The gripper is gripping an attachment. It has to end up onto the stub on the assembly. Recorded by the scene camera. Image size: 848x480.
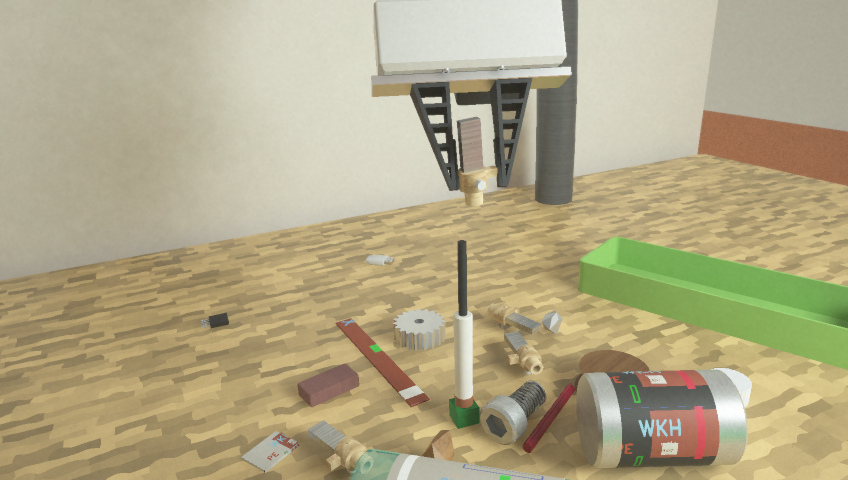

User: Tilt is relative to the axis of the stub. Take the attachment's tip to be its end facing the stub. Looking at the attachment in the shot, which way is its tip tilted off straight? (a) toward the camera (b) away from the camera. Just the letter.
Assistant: b
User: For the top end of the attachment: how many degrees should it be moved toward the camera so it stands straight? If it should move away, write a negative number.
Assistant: -6.0°
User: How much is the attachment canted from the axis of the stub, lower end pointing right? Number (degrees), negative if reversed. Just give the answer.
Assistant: +3.4
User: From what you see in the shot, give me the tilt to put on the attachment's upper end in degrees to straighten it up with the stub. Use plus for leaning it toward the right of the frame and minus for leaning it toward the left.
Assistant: 3.4°
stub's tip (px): (461, 241)
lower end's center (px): (474, 203)
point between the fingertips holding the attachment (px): (478, 188)
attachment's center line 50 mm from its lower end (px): (469, 127)
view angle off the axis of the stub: 68.6°
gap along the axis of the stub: 26 mm
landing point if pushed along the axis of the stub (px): (474, 240)
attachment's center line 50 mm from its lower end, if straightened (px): (473, 125)
